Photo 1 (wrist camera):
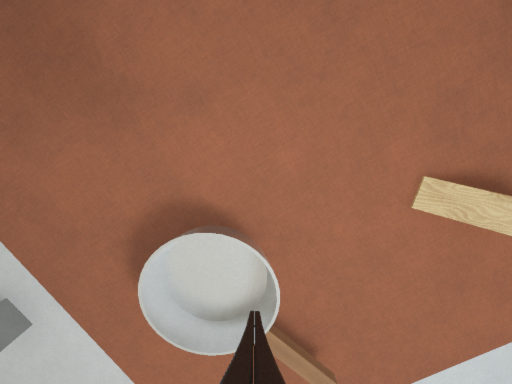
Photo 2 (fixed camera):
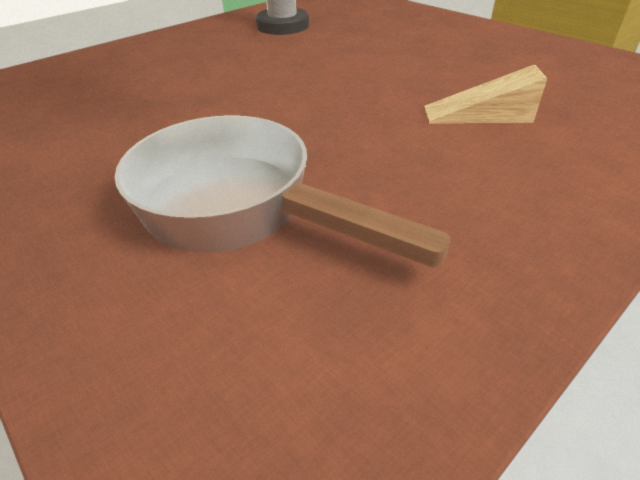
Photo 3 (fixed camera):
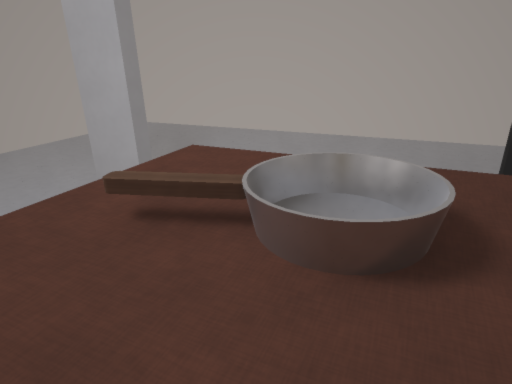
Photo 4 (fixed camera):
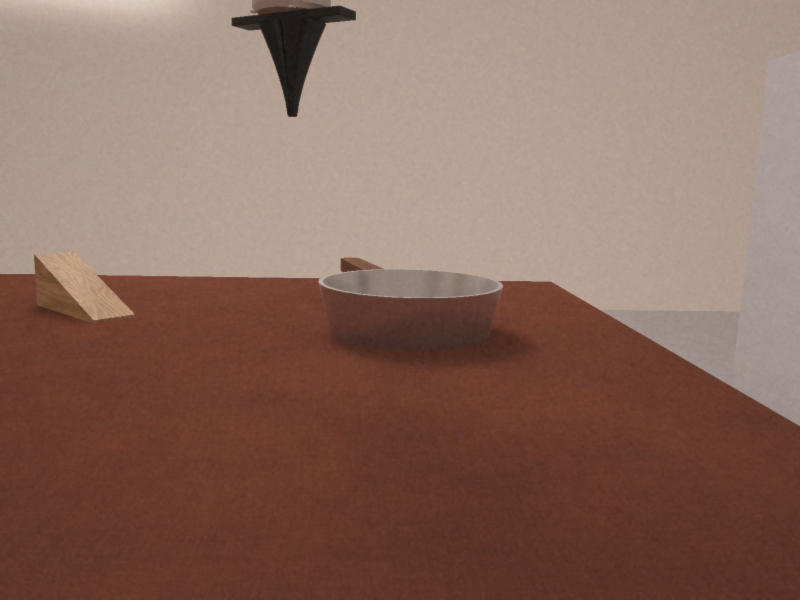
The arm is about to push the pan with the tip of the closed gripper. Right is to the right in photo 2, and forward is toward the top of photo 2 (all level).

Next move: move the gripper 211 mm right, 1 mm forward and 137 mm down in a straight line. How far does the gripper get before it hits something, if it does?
All the way
